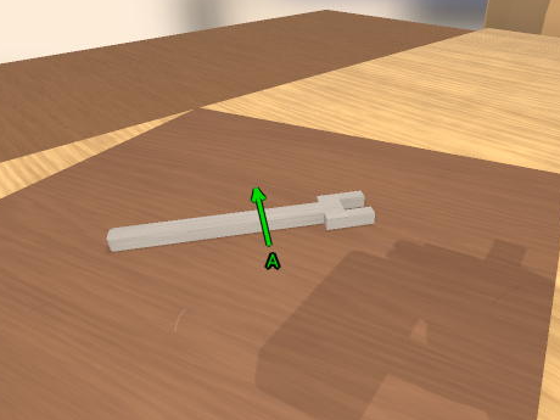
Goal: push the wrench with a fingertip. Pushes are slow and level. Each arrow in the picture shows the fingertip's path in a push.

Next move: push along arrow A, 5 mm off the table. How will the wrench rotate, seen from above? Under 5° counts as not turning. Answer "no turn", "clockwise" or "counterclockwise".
counterclockwise
